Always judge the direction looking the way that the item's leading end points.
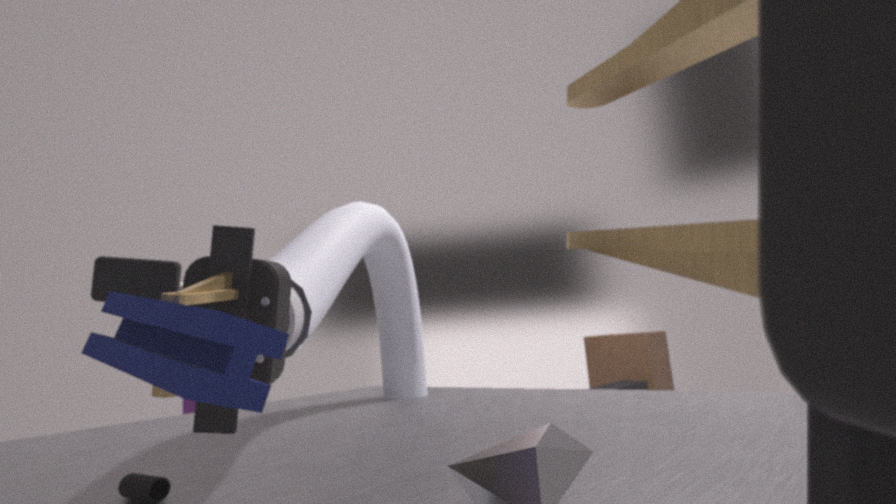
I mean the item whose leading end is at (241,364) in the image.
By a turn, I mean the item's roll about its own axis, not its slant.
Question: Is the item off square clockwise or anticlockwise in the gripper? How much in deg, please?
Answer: anticlockwise, 17°
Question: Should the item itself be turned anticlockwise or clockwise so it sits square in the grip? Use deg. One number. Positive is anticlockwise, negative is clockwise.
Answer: -17
